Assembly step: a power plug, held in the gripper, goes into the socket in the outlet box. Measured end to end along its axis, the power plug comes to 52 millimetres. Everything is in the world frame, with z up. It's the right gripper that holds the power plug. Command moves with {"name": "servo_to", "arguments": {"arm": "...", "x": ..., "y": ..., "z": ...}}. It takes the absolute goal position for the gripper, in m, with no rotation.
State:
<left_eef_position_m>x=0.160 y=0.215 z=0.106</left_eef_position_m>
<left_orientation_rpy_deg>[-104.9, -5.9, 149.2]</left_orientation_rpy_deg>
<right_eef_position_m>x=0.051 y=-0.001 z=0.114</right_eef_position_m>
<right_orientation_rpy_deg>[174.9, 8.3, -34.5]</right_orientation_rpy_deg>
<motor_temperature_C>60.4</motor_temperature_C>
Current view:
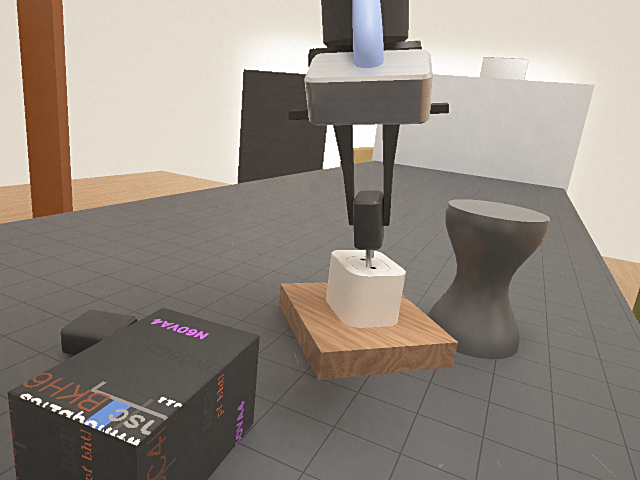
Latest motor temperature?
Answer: 60.4 C

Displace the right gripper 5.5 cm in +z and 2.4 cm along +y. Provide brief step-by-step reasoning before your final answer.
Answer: Now at x=0.051 y=-0.001 z=0.114
Move by x=0.000 y=0.024 z=0.055
x: 0.051 + 0.000 = 0.051
y: -0.001 + 0.024 = 0.023
z: 0.114 + 0.055 = 0.169
So: {"name": "servo_to", "arguments": {"arm": "right", "x": 0.051, "y": 0.023, "z": 0.169}}
